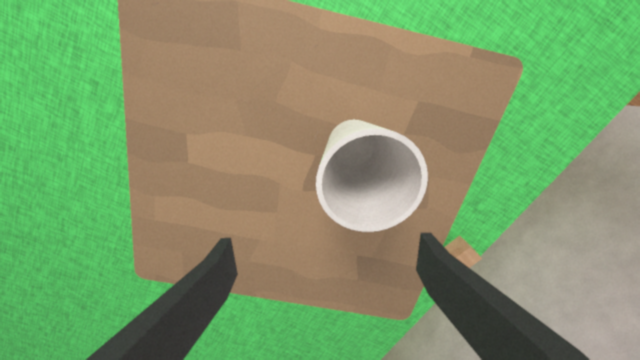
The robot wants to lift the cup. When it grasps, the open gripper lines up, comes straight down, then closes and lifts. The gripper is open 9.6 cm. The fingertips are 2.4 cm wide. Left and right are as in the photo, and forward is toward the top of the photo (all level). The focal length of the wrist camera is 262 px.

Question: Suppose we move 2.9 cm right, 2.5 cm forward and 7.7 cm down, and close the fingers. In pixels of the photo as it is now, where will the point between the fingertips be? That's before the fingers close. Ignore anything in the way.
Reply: (362, 163)

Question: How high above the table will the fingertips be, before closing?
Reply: 6.2 cm

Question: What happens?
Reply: It's held firmly, and lifts cleanly.

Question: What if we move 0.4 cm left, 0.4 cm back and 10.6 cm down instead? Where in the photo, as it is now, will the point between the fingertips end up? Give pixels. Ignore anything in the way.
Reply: (319, 183)

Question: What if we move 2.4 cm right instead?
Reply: (371, 254)

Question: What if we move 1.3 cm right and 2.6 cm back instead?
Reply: (349, 292)

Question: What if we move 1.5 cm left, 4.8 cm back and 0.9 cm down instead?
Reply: (301, 308)
